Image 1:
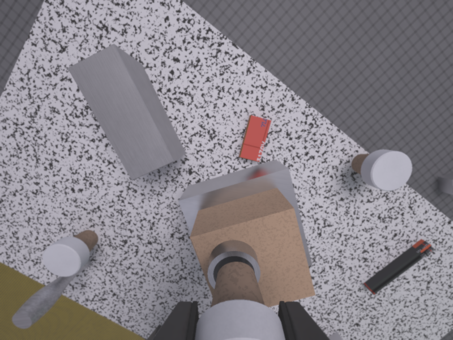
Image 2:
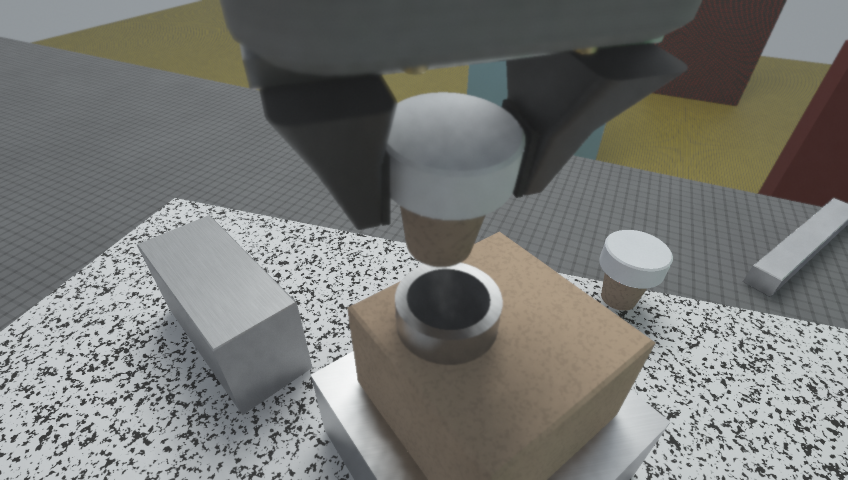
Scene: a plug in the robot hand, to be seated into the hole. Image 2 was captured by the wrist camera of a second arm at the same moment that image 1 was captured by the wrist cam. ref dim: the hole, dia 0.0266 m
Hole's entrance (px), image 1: (234, 274)
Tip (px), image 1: (236, 276)
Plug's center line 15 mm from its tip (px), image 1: (237, 302)
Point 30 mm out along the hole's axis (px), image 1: (236, 319)
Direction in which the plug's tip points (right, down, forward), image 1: [0.00, -0.35, 0.94]
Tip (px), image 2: (439, 242)
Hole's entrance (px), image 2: (448, 297)
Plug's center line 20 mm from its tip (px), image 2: (444, 193)
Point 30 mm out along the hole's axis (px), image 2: (453, 220)
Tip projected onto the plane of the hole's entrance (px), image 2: (437, 274)
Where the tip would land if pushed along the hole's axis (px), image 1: (234, 259)
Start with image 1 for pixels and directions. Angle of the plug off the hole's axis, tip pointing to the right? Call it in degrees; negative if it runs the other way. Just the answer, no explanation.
1
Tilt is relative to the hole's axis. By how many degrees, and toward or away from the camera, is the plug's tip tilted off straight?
8 degrees, toward the camera.
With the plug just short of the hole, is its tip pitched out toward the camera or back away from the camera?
Out toward the camera
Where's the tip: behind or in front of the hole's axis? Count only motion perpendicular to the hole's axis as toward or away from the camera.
In front
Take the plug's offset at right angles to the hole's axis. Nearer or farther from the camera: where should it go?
farther
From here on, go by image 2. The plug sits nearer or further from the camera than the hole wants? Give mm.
Further, 9.9 mm.
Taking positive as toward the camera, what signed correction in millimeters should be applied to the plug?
+9.9 mm
